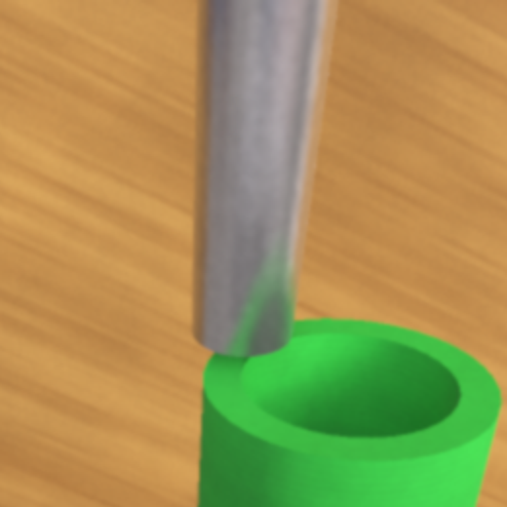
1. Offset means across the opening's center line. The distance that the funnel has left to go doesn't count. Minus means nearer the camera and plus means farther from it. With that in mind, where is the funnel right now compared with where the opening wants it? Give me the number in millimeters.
+4 mm
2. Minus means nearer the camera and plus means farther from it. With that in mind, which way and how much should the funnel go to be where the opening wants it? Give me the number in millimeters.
-4 mm
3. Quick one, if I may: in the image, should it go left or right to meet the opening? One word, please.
right
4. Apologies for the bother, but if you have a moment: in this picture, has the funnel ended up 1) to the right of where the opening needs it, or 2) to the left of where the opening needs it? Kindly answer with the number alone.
2
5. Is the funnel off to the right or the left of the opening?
It's off to the left.
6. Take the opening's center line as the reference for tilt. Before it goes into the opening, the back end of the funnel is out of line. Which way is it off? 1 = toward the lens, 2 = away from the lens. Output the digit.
1
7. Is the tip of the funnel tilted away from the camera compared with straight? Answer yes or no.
yes
